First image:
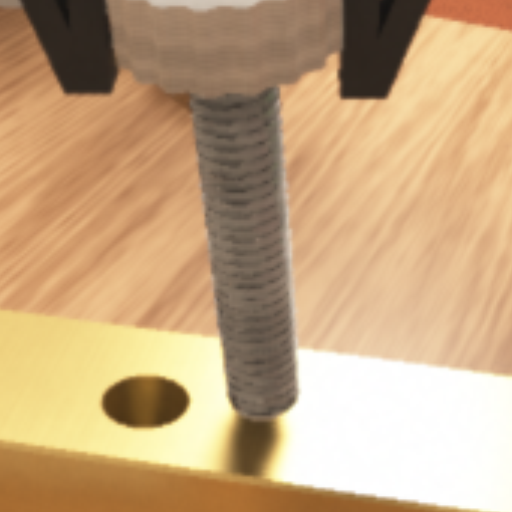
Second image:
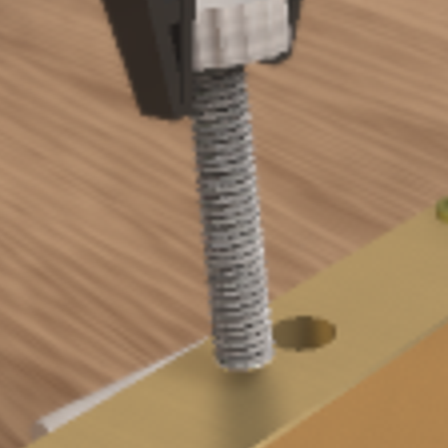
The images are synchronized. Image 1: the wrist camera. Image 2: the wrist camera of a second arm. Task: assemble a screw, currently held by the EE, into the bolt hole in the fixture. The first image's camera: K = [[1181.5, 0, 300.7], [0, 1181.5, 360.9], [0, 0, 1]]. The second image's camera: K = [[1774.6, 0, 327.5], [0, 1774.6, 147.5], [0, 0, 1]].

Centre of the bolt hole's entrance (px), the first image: (146, 401)
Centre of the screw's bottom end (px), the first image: (264, 396)
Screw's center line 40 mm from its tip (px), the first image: (230, 47)
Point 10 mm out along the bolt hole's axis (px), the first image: (143, 323)
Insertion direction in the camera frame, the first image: [-0.05, 0.81, 0.58]
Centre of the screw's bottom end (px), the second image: (244, 360)
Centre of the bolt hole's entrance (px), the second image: (301, 333)
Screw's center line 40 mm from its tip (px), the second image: (214, 58)
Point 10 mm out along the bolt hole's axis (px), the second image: (298, 267)
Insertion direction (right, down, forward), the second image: [0.04, 0.92, 0.39]
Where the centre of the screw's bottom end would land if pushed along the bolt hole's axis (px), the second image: (245, 374)
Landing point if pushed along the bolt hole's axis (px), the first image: (263, 411)
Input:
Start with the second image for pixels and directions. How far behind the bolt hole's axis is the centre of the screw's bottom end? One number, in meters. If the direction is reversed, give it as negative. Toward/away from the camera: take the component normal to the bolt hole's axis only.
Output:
-0.0099
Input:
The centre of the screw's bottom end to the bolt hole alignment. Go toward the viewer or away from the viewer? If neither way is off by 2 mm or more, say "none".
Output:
Away
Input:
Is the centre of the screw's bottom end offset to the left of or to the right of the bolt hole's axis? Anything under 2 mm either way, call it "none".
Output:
Left
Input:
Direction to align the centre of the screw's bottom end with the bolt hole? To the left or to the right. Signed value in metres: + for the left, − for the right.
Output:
-0.0077
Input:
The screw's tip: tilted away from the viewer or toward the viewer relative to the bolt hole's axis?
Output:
Toward
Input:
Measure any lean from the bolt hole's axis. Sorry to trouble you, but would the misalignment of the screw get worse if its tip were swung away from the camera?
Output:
No
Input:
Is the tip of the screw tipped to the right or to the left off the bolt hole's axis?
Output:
Right
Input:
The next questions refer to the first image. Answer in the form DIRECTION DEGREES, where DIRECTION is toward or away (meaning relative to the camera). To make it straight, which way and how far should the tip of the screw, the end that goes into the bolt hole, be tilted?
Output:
toward 6.1
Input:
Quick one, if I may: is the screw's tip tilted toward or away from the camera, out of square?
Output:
Away
